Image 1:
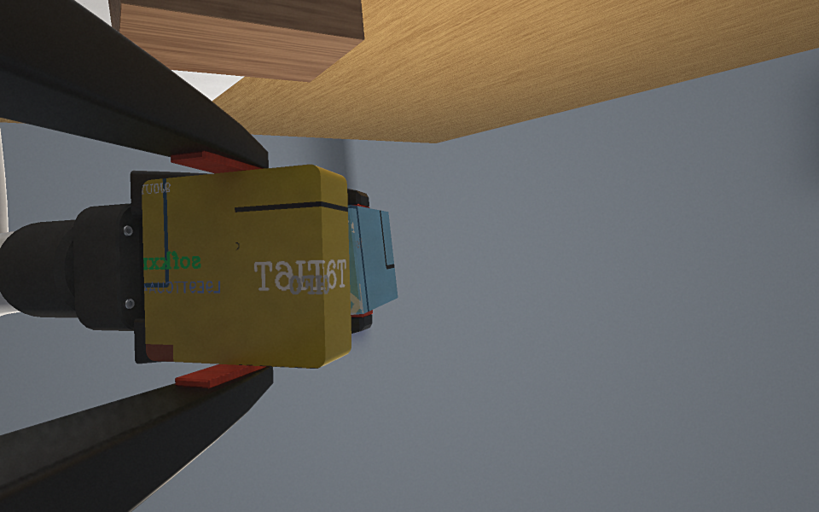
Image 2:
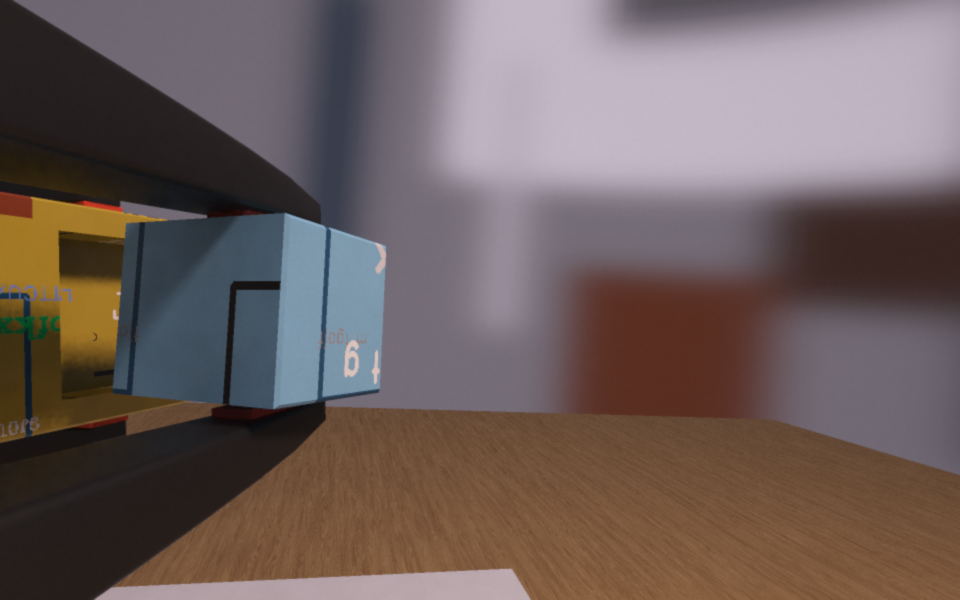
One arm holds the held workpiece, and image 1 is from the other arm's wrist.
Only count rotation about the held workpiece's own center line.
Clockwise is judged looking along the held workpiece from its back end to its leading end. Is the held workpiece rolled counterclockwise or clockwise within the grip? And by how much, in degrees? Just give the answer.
clockwise, 4 degrees
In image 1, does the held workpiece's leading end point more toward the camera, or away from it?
toward
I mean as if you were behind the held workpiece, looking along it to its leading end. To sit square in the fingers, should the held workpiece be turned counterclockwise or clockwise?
counterclockwise
